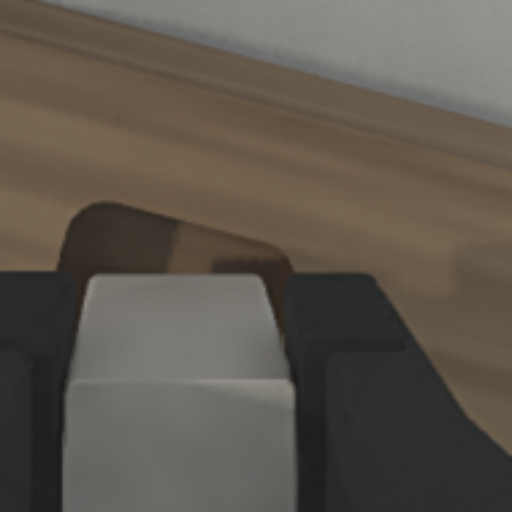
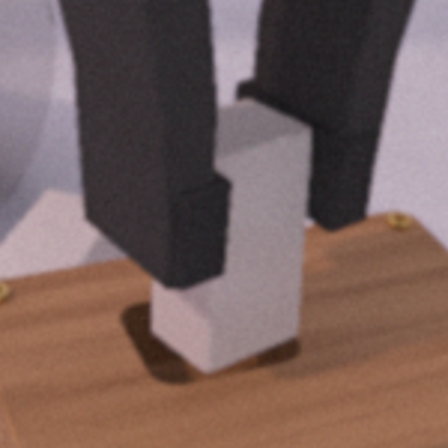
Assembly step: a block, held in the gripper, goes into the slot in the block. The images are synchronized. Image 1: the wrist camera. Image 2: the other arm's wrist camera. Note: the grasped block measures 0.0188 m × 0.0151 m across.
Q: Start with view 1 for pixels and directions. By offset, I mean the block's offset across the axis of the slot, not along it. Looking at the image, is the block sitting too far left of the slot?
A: No

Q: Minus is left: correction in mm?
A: -1.3 mm
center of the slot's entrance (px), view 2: (209, 332)

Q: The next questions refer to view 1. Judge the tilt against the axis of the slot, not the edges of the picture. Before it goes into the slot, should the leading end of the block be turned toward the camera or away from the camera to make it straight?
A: toward

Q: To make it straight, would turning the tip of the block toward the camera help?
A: Yes
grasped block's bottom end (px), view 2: (224, 332)
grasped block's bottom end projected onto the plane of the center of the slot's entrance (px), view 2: (224, 337)
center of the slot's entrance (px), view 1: (164, 320)
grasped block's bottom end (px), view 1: (175, 346)
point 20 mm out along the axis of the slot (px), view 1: (161, 399)

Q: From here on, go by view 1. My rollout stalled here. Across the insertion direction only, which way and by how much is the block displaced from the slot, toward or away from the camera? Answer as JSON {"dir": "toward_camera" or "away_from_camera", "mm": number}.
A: {"dir": "away_from_camera", "mm": 2.4}

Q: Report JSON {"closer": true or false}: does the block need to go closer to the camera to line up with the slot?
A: {"closer": true}

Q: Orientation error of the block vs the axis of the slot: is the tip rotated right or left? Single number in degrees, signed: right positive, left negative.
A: -0.8
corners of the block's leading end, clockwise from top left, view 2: (149, 330), (241, 295), (300, 335), (206, 375)
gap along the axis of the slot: 0.09 cm
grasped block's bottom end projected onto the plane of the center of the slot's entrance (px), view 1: (175, 343)
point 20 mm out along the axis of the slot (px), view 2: (217, 227)

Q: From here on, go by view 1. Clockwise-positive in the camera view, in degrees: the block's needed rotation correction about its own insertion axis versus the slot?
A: 14.6°

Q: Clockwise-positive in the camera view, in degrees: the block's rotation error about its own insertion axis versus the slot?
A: -14.6°
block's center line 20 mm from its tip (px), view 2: (228, 221)
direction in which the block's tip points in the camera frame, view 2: [-0.01, 0.88, 0.48]
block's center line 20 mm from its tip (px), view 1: (177, 410)
